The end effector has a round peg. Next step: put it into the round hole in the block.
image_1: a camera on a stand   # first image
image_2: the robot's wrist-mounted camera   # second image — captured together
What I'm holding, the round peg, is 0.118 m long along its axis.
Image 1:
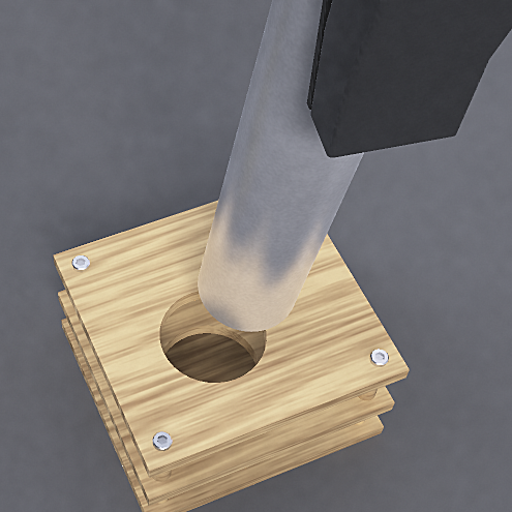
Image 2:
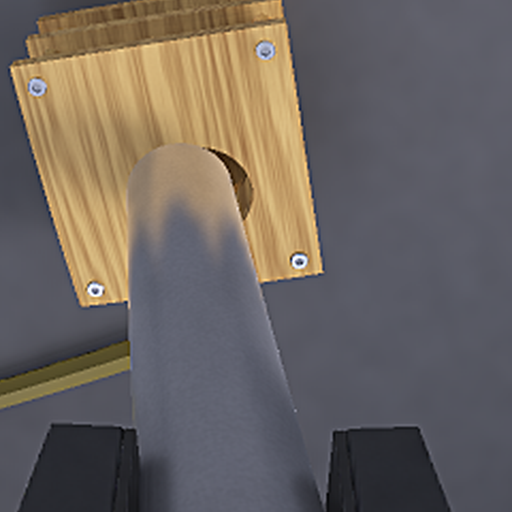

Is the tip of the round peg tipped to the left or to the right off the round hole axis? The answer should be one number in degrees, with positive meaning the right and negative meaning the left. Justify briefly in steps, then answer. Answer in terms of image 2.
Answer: Tip at (178, 188)
50 mm back along its center line: (196, 311)
If it were straight, that would be at (168, 325)
The difference has a component of 27.2 px to the right
At about 5.66 px/mm, that's 27.2 / 5.66 = 4.8 mm
Its rear end leans asin(4.8 / 50) = 6° that way, so its tip points to the left
Answer: -6

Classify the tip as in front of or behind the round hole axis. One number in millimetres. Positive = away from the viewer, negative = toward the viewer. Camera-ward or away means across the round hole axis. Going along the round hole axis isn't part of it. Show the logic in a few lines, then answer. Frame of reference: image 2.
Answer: Image 2: tip at (178, 188), round hole at (198, 195)
Image 1: tip at (246, 290), round hole at (213, 335)
Let g be the gap along the axis, d the offset away from image 2's camera, and s the offset to the right in image 2
s ≈ -4.7 mm
In image 2 it looks -1.5 mm out along the axis: 0.5 g + 0.87 d + 0.02 s = -1.5
In image 1 it looks 11.6 mm out along the axis: 0.5 g - 0.24 d - 0.83 s = 11.6
Solving: g = 11.5 mm, d = -8.2 mm
Answer: -8.2

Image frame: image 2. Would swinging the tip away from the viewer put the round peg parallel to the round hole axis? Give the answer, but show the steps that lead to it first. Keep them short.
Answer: If it were straight, the round peg would be seen about 30° from end-on
It's seen about 26° from end-on
Its rear end leans 30 - 26 = 4° toward the viewer, so its tip points away from the viewer
Answer: no

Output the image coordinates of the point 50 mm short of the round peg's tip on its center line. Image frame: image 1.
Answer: (287, 175)

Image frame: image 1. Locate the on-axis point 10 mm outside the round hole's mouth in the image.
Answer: (215, 314)

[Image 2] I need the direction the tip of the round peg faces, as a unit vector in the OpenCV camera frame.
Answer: [-0.18, -0.33, 0.93]

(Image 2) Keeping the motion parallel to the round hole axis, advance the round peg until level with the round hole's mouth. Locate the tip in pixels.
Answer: (180, 164)

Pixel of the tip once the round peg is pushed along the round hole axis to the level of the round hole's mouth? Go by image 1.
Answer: (242, 314)

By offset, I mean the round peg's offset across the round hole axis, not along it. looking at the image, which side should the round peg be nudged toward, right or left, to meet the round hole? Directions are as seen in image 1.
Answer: left
